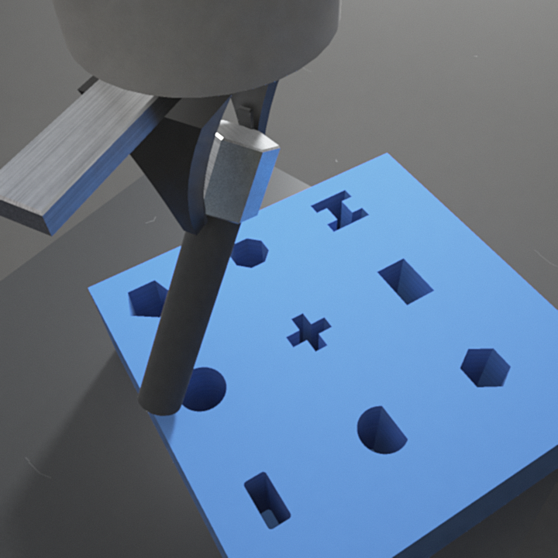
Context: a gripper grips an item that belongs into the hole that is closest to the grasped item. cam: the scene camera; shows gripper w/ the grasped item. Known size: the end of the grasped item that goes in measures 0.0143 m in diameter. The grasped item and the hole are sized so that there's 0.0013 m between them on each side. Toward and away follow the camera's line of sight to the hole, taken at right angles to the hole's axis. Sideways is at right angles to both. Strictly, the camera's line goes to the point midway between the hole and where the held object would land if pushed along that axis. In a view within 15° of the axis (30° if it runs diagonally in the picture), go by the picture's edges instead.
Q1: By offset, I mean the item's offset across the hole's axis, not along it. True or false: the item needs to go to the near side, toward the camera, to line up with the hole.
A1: False
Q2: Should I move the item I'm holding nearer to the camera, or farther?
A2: I should move it farther.
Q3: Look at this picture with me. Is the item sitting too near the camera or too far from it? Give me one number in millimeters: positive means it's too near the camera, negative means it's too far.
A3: +2 mm
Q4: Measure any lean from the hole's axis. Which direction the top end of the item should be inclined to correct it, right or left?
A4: It should be inclined to the left.
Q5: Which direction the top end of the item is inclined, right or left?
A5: It is inclined to the right.
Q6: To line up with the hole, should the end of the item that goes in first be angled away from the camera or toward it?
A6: away
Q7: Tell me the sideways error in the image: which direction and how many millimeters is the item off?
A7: Left, 15 mm
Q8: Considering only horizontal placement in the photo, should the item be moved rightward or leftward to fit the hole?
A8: It should be moved rightward.
